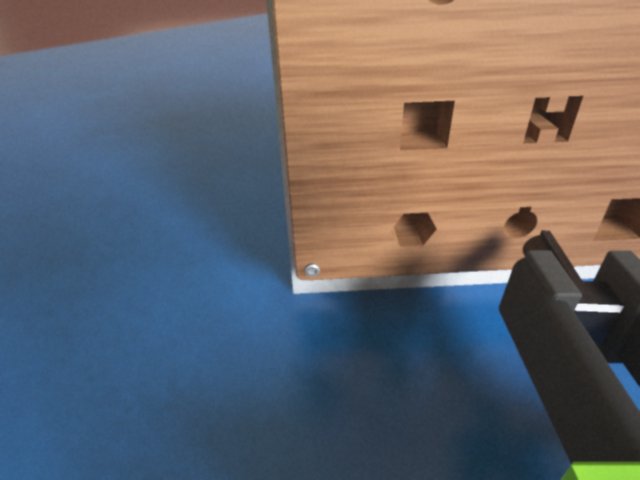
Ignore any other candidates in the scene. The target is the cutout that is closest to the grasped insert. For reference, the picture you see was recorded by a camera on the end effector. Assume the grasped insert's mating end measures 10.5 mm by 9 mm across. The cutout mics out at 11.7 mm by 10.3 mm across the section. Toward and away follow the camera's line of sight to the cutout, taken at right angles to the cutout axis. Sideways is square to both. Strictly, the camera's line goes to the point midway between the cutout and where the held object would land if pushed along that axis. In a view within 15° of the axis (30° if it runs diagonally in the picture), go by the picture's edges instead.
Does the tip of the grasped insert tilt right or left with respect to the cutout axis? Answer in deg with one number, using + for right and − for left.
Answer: 5
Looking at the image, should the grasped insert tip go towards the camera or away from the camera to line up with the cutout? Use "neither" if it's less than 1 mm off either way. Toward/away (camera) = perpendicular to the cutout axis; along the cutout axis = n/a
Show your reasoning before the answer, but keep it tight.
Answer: Tip at (538, 246), cutout at (520, 224)
Gap along the axis ≈ 11.4 mm
Pushed straight in, it lands at (521, 223)
Its miss has a component of 0.4 px towards the camera
Scale that way ≈ 2.43 px/mm
Offset = 0.4 / 2.43 = 0.2 mm
So: neither
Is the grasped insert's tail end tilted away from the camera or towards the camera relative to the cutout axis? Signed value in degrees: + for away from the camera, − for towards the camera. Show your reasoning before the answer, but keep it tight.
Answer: If it were straight, the grasped insert would be seen about 47° from end-on
It's seen about 43° from end-on
Its tail end leans 47 - 43 = 4° towards the camera, so its tip points away from the camera
So: -4
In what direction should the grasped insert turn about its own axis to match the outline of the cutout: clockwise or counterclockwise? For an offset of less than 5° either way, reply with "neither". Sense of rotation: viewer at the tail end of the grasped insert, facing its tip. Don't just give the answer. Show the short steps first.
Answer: Across its tip, its midline runs from (524, 245) to (552, 246)
Matched to the cutout, that would run from (524, 246) to (552, 246)
So it's rolled about 2° clockwise
So: neither
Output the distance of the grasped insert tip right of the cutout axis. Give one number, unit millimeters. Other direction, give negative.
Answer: 0.4
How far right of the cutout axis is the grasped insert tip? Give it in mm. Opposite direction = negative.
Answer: 0.4
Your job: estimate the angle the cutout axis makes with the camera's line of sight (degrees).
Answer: 43
